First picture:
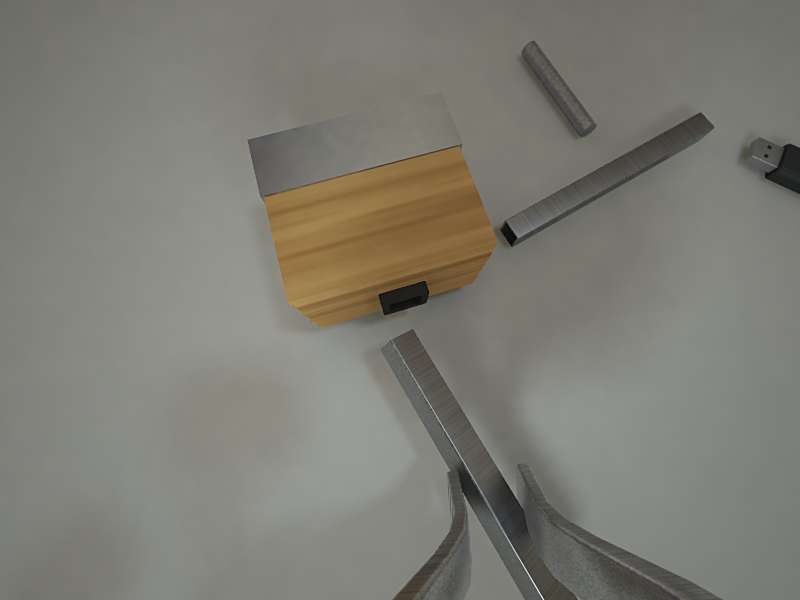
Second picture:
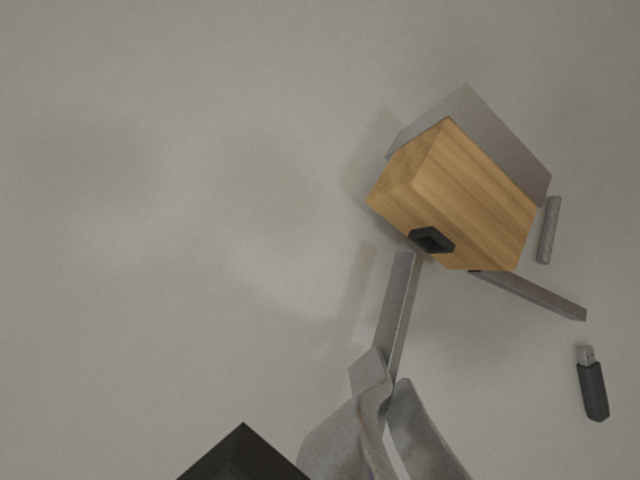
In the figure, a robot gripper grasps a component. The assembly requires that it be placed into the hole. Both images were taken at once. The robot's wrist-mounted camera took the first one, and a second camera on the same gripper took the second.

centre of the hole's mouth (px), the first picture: (405, 304)
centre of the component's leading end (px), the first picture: (396, 339)
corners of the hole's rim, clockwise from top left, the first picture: (389, 305), (421, 295), (420, 303), (390, 312)
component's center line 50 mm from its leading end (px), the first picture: (478, 478)
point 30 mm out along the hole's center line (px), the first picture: (432, 389)
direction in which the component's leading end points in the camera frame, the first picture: [-0.51, -0.83, 0.23]
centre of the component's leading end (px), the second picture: (409, 255)
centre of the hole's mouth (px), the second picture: (429, 244)
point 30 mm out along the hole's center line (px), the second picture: (403, 298)
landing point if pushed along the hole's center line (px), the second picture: (419, 236)
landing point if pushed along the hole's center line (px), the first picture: (387, 309)

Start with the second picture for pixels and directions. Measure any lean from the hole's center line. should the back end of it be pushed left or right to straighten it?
left

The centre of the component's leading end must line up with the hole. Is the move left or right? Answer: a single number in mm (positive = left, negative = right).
-5.6

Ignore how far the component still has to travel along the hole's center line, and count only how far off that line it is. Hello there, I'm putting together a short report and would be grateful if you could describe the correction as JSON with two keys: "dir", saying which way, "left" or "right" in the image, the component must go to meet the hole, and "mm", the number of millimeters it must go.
{"dir": "right", "mm": 5.6}

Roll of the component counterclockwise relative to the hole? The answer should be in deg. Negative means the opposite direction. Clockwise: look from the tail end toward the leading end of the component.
-27

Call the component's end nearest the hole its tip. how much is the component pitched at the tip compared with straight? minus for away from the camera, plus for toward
+8°

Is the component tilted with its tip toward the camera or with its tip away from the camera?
It's tilted 8° with its tip toward the camera.

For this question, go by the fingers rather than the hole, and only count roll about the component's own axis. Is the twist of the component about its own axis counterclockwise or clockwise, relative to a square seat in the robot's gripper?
clockwise

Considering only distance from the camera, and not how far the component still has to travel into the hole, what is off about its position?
It is too close to the camera

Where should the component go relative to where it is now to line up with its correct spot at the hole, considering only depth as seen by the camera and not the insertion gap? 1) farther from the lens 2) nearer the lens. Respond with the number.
1
